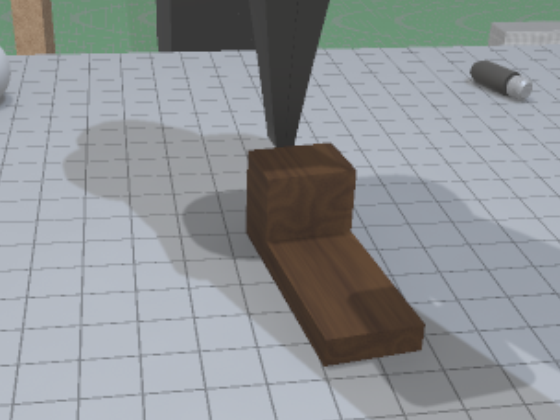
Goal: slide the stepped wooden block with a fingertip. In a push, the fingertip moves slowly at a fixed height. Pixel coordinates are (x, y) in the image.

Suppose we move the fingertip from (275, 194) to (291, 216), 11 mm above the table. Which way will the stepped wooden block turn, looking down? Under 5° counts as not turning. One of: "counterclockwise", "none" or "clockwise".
none

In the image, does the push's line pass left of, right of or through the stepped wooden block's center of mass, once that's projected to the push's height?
Through it

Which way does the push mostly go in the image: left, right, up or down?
down
